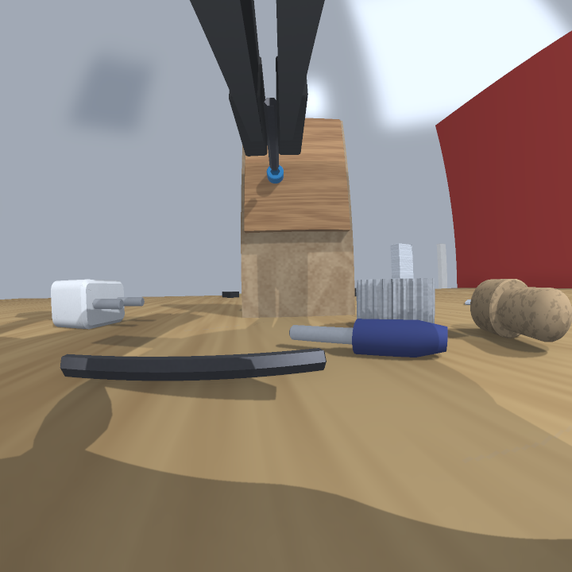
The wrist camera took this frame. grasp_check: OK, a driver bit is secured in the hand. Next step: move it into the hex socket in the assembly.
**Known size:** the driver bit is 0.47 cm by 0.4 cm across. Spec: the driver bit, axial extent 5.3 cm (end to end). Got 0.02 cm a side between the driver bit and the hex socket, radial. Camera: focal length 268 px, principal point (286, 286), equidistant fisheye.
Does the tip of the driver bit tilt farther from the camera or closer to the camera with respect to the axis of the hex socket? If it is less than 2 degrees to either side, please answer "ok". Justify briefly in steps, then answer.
Tip at (274, 166)
50 mm back along its center line: (270, 106)
If it were straight, that would be at (269, 106)
The difference has a component of 0.0 px farther from the camera
At about 2.2 px/mm, that's 0.0 / 2.2 = 0.0 mm
Its rear end leans asin(0.0 / 50) = 0° that way
Answer: ok
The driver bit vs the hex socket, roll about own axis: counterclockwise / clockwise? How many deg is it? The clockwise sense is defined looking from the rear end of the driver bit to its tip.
Can't tell exactly from this view: probably between 10 degrees clockwise and 19 degrees counterclockwise. A closer look or another angle would help.
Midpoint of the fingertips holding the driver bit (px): (272, 136)
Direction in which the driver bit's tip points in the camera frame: [-0.01, 0.00, 1.00]
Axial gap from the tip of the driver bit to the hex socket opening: 5.3 mm
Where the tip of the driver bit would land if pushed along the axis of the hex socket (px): (274, 171)
